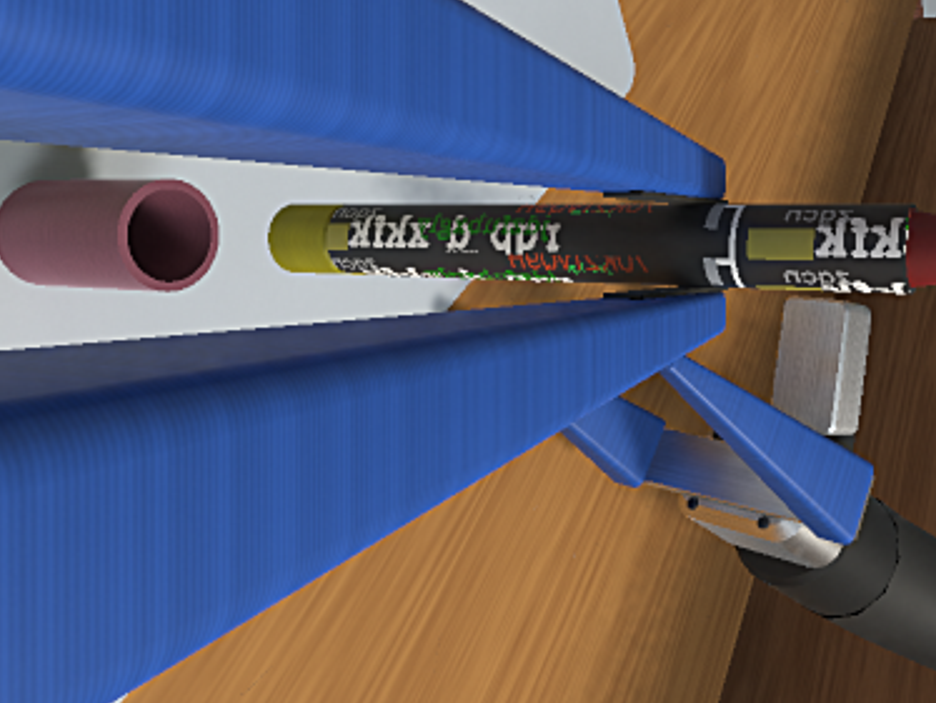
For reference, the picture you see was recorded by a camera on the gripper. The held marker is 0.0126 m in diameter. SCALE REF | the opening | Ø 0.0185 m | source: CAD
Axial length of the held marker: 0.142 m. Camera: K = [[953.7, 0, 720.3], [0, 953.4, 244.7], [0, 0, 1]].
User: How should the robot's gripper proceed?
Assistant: It's lined up and straight, so guide it straight in.
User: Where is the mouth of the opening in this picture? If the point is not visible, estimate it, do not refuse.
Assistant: (171, 235)
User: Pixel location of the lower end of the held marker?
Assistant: (291, 238)
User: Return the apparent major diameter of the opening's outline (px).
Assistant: 94
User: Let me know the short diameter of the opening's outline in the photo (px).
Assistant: 84
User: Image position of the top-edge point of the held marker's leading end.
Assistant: (292, 209)
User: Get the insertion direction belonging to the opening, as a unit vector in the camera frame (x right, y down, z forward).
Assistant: [-0.93, -0.02, 0.36]
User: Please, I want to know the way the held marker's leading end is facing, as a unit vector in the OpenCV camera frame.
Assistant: [-0.93, -0.02, 0.36]
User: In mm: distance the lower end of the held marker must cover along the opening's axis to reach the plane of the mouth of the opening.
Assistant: 32 mm
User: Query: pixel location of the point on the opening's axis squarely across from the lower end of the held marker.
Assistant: (296, 238)
